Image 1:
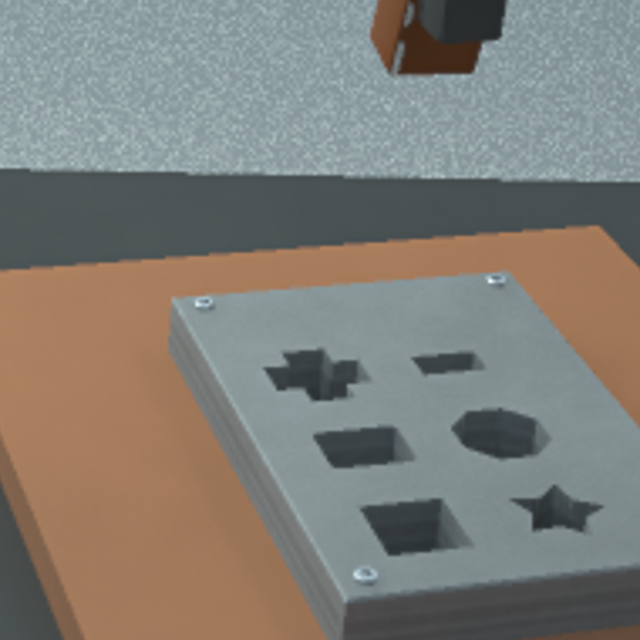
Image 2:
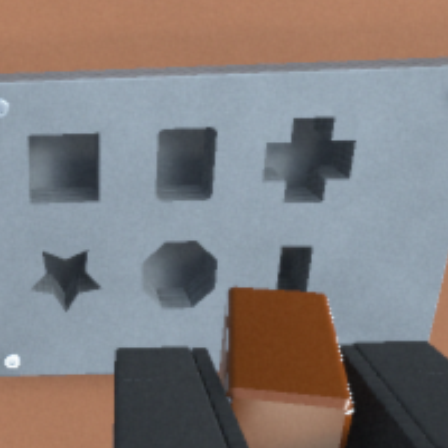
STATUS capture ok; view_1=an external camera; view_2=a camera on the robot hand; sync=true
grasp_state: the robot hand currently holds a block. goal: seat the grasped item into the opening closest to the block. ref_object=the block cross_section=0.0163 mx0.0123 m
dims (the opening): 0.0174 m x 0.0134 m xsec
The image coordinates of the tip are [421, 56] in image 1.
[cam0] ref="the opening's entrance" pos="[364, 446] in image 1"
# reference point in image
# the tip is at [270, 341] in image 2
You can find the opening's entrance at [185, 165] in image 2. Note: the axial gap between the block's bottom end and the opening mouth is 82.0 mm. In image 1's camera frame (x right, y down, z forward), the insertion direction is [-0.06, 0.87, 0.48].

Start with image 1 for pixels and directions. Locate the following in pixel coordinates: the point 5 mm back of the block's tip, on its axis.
[427, 33]

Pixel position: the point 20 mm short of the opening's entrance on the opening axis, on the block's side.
[374, 356]

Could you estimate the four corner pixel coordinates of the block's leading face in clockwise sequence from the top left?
[372, 39], [450, 38], [470, 74], [390, 75]

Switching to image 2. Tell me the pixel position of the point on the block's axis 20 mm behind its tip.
[277, 434]

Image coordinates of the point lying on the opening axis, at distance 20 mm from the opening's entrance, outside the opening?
[203, 191]

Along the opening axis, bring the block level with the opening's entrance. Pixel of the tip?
[169, 170]

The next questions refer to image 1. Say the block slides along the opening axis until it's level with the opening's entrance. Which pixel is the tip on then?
[376, 456]

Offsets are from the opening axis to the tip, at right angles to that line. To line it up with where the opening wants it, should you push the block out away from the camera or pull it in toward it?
Push out

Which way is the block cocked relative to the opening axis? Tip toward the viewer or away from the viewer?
Away

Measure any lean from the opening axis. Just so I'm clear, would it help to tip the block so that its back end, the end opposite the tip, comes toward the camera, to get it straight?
No

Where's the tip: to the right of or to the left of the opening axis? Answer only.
Right

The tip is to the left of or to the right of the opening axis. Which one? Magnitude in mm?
Right, 2.5 mm

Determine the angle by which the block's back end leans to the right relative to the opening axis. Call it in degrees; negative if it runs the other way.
7.1

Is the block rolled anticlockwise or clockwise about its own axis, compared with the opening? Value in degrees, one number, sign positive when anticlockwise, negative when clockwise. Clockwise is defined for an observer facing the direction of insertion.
0.0
